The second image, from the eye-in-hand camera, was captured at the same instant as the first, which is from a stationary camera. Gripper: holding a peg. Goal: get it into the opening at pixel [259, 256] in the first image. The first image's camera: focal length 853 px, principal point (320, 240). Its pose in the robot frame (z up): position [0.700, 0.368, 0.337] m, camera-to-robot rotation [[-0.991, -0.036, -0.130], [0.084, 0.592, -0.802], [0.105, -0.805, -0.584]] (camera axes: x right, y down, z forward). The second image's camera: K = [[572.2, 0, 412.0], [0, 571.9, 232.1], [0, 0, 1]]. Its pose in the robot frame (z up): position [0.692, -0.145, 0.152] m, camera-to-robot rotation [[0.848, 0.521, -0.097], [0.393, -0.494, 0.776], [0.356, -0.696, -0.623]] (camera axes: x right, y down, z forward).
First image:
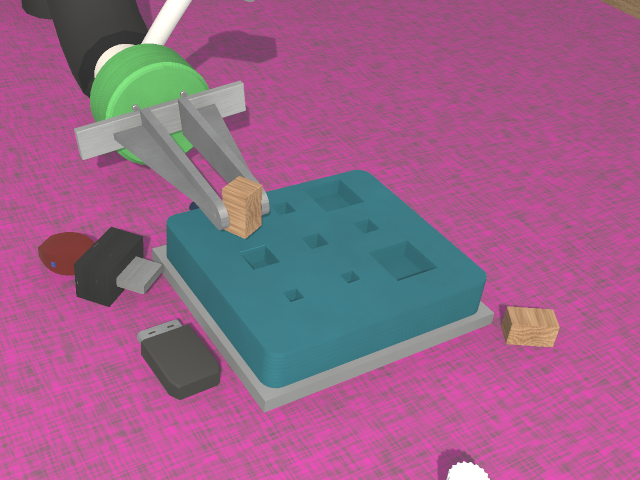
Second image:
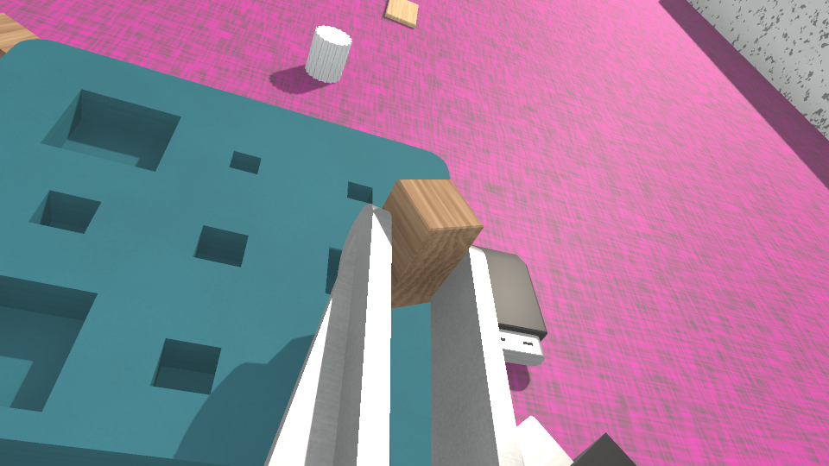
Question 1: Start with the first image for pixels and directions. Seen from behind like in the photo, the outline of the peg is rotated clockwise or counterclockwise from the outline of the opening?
counterclockwise
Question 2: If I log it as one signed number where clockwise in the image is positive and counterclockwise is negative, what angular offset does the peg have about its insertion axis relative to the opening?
-26°
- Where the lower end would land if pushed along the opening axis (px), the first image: (240, 247)
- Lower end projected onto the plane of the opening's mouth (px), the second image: (375, 315)
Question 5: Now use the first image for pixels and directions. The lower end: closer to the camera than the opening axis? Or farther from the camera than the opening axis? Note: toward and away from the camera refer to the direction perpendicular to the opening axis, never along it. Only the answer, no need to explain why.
Farther
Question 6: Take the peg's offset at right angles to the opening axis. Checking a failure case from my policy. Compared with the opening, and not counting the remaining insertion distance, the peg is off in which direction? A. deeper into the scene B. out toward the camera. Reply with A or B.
A
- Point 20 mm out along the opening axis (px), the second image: (379, 227)
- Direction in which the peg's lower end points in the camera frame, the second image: [-0.40, 0.68, 0.61]
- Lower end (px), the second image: (392, 282)
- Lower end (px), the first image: (242, 227)
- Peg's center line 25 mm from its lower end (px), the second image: (433, 214)
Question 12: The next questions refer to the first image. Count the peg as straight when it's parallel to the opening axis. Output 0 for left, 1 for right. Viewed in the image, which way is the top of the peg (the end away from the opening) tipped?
0
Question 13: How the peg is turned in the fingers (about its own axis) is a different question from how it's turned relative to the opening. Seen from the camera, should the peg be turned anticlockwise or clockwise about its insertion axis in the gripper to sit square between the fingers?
Clockwise
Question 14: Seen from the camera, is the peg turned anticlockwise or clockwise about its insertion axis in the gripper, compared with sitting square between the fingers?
Anticlockwise
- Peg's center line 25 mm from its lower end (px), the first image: (242, 192)
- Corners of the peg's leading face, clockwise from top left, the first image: (222, 229), (238, 216), (261, 225), (245, 239)
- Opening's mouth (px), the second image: (357, 275)
